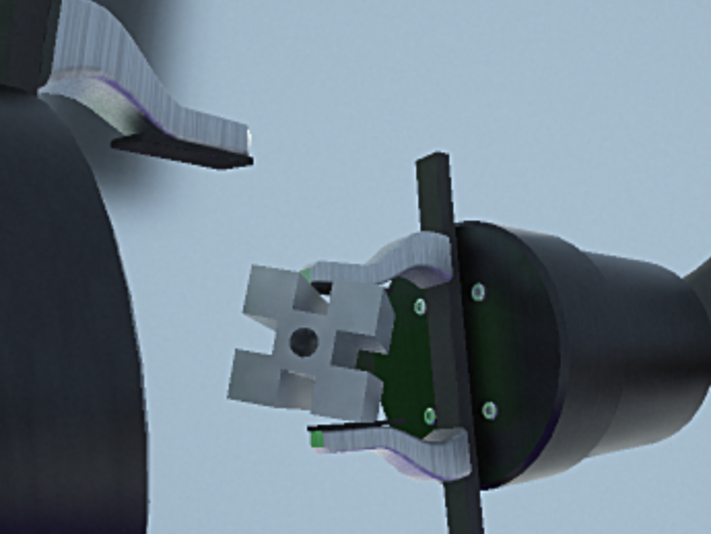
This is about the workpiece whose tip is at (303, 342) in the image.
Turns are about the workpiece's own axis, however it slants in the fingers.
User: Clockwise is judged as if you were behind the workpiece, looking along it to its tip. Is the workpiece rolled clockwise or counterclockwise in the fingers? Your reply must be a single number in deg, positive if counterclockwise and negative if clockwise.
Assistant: 14
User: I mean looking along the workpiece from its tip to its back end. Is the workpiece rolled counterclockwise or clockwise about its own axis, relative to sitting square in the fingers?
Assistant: clockwise
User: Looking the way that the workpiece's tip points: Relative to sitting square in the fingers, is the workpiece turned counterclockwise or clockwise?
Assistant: counterclockwise
